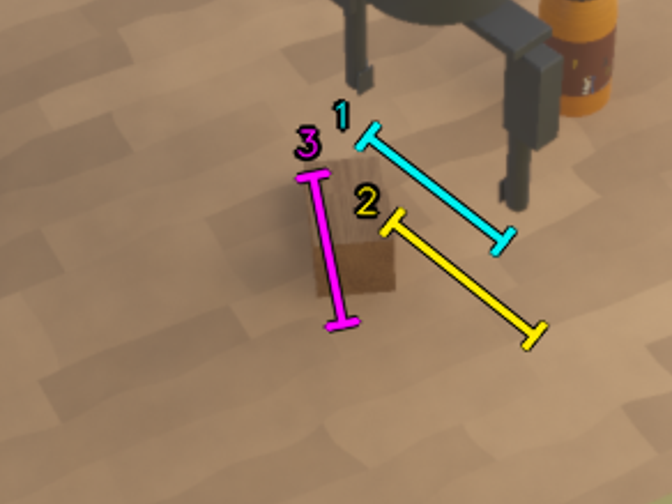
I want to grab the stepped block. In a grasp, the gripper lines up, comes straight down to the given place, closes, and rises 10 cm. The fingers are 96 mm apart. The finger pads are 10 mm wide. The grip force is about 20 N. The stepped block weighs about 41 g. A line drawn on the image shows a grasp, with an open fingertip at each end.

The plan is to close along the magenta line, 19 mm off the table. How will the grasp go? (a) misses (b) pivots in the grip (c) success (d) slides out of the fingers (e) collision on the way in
c
